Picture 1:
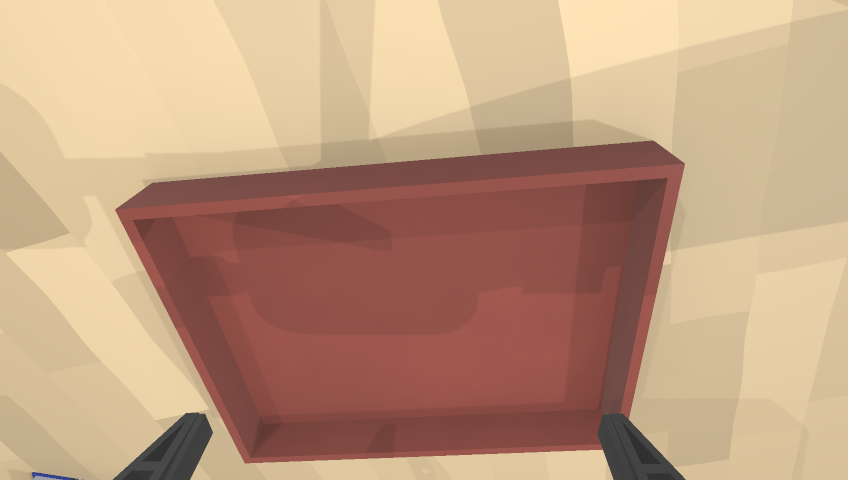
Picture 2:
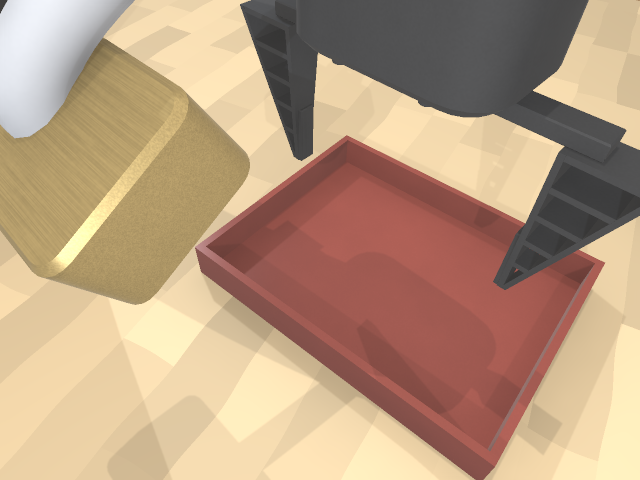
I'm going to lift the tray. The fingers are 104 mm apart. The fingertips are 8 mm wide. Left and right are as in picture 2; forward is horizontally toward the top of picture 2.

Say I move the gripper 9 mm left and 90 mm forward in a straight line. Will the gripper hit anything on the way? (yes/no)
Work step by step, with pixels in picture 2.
Path of the gripper's tip: (391, 210) to (359, 99)
Height above the table: 65 mm to 65 mm
Nothing is in the way.
Answer: no
